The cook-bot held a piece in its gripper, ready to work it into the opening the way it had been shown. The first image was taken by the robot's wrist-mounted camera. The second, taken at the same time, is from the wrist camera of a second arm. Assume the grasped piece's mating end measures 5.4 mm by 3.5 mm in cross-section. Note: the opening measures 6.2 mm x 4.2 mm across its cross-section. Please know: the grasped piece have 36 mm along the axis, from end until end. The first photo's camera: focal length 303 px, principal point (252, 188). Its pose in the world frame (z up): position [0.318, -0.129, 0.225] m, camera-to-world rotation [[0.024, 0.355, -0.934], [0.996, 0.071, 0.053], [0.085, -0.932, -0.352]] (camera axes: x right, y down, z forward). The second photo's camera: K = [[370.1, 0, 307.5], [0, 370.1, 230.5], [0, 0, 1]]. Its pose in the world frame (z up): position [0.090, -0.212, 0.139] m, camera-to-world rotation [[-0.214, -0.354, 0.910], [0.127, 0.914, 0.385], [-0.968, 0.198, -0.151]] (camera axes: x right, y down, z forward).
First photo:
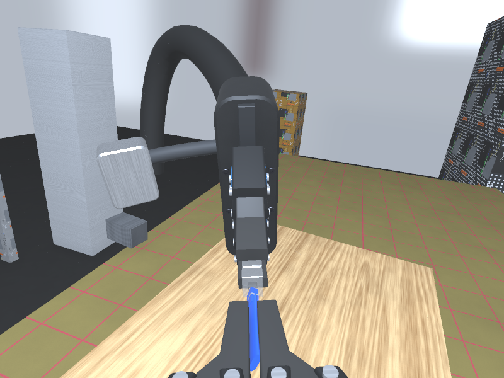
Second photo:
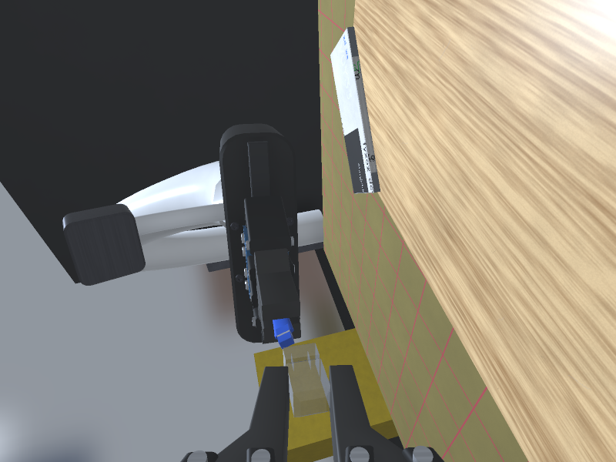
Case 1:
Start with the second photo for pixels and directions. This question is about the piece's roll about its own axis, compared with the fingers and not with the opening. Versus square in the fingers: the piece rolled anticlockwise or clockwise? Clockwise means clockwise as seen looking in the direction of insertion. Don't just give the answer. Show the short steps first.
Across its leading end, its midline runs from (280, 346) to (293, 340)
Square in the fingers, that would run from (279, 344) to (293, 342)
So it's rolled about 21° clockwise
Final answer: Clockwise
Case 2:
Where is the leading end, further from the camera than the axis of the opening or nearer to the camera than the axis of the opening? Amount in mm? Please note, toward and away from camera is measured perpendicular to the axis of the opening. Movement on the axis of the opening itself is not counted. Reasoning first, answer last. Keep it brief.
The second photo: leading end at (286, 343), opening at (299, 355)
The first photo: leading end at (252, 292), opening at (252, 287)
Let g be the gap along the axis, d the offset away from the second photo's camera, and s the offset to the right in the second photo
s ≈ -3.4 mm
In the second photo it looks 5.7 mm out along the axis: 0.66 g - 0.75 d - 0.01 s = 5.7
In the first photo it looks -0.2 mm across the axis (right is positive): 0.98 d - 0.18 s = -0.2
Solving: g = 7.6 mm, d = -0.8 mm
Final answer: Nearer, 0.8 mm
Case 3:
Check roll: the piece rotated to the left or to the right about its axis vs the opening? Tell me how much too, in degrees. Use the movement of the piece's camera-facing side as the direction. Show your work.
Across its leading end, its midline runs from (280, 346) to (293, 340)
Matched to the opening, that would run from (279, 344) to (293, 342)
So it's rolled about 21° to the left
Final answer: Left, 21°
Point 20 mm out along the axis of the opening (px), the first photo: (253, 319)
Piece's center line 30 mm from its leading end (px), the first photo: (254, 349)
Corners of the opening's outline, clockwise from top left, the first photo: (248, 282), (256, 281), (257, 292), (248, 292)
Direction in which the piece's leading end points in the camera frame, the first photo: [-0.02, -0.36, 0.93]
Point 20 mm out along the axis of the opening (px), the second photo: (290, 323)
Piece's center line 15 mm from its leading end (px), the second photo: (281, 321)
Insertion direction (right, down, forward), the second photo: [0.21, 0.36, -0.91]
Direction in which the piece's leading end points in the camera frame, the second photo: [0.21, 0.36, -0.91]
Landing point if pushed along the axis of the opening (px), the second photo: (289, 356)
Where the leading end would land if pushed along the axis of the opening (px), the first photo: (251, 281)
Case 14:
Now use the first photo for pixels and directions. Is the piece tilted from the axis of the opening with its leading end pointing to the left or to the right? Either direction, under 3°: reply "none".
none
